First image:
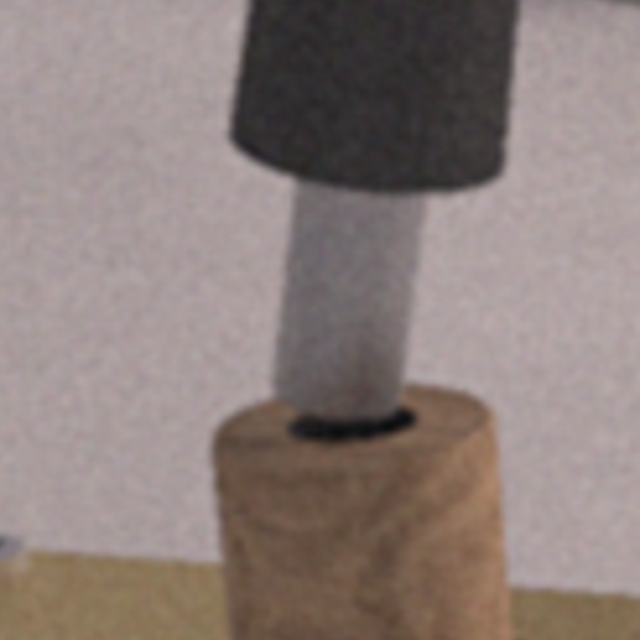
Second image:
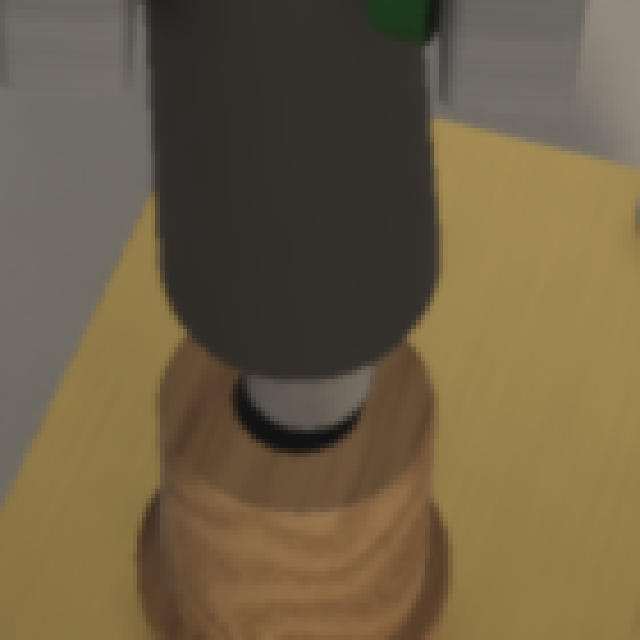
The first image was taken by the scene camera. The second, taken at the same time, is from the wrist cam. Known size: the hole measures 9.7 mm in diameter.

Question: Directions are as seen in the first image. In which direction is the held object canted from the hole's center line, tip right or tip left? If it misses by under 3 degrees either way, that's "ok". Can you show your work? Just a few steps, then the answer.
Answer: Tip at [336, 395]
20 mm back along its center line: [369, 123]
If it were straight, that would be at [312, 117]
The difference has a component of 56.4 px right
At about 14.52 px/mm, that's 56.4 / 14.52 = 3.9 mm
Its tail end leans asin(3.9 / 20) = 11° that way, so its tip points left
So: Left
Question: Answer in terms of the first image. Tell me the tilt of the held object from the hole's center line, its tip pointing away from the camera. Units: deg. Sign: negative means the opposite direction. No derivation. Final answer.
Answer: 5
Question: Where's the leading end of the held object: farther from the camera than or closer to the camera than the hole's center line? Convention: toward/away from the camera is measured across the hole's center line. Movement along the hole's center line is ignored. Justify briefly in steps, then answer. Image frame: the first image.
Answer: The first image: tip at [336, 395], hole at [352, 423]
The second image: tip at [307, 371], hole at [297, 399]
Let g be the gap along the axis, d the offset away from the first image's camera, and s the offset to the right in the first image
s ≈ -1.0 mm
In the first image it looks 2.0 mm out along the axis: 0.96 g + 0.29 d = 2.0
In the second image it looks 0.7 mm across the axis (right is positive): 0.98 d + 0.17 s = 0.7
Solving: g = 1.8 mm, d = 0.9 mm
So: Farther
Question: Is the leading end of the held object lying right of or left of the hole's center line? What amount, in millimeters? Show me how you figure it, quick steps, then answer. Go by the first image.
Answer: Tip at [336, 395], hole at [352, 423]
Gap along the axis ≈ 1.8 mm
Pushed straight in, it lands at [338, 420]
Its miss has a component of 13.9 px left
Scale that way ≈ 14.07 px/mm
Offset = 13.9 / 14.07 = 1.0 mm
So: Left, 1.0 mm
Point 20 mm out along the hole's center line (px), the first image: [329, 145]
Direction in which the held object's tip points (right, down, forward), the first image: [-0.12, 0.87, 0.48]
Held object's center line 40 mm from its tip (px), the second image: [287, 82]
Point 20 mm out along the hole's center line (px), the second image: [302, 218]
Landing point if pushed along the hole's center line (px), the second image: [307, 387]
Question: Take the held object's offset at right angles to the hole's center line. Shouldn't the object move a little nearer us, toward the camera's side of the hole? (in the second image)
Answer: Yes
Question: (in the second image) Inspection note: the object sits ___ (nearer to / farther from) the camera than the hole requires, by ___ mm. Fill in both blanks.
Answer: Farther from, 1.1 mm
